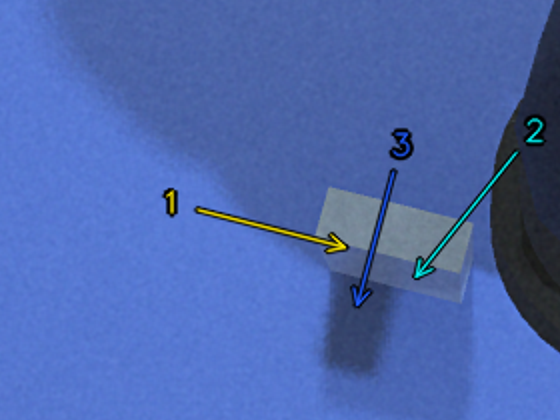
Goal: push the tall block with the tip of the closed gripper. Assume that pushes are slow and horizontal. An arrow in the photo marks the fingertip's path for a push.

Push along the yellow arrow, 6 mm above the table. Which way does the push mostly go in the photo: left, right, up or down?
right

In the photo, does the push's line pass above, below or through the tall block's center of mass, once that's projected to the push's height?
Through it

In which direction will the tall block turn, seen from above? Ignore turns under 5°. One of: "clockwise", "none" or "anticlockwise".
none
